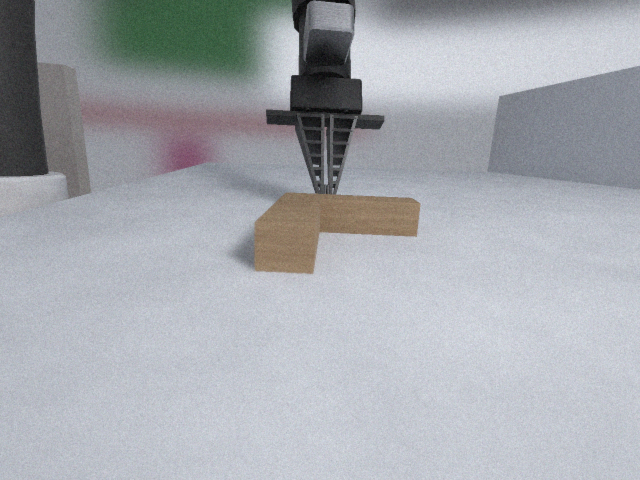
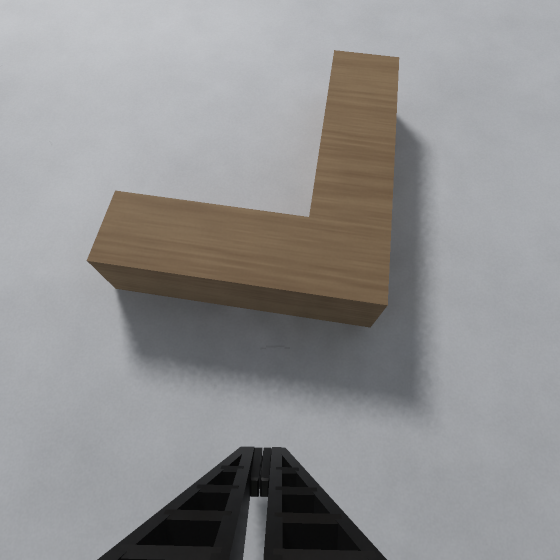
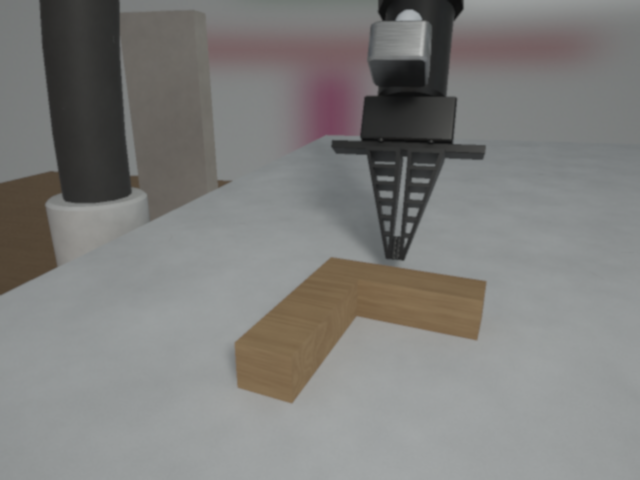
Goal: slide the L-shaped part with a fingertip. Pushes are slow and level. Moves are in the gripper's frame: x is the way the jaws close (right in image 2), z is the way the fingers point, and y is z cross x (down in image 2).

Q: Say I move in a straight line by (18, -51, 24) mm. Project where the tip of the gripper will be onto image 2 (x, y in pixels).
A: (321, 274)

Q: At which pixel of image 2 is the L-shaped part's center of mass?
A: (299, 204)

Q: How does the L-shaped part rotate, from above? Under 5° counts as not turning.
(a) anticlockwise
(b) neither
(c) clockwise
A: a
